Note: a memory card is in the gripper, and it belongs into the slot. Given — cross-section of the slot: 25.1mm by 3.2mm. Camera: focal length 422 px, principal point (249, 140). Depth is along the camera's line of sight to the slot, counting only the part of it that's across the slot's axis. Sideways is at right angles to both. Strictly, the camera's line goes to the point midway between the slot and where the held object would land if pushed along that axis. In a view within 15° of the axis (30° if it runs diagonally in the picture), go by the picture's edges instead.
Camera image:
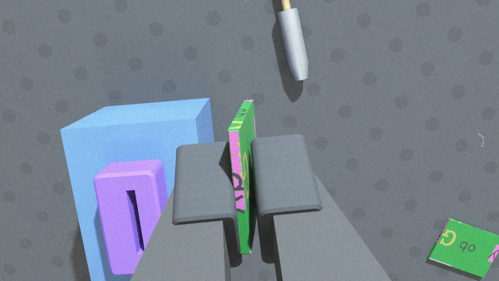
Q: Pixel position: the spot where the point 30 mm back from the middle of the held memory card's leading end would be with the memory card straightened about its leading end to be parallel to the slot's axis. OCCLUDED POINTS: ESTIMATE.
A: (252, 189)
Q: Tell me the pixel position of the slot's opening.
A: (135, 222)
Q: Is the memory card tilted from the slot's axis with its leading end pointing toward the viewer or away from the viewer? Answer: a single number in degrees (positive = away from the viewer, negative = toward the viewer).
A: -2
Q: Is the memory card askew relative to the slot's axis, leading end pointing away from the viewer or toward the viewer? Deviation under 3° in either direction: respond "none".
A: none
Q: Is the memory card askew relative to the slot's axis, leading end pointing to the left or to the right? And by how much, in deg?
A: right, 3°
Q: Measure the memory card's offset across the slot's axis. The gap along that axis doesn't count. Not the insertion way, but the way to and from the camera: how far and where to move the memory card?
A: 52.7 mm farther from the camera
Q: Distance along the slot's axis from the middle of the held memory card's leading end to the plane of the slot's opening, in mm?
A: 35.8 mm
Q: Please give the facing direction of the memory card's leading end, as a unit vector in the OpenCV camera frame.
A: [0.08, -0.26, 0.96]
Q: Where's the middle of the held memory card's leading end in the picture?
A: (253, 146)
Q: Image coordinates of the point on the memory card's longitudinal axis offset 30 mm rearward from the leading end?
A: (240, 190)
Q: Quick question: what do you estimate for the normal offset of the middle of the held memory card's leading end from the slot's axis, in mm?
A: 57.3 mm
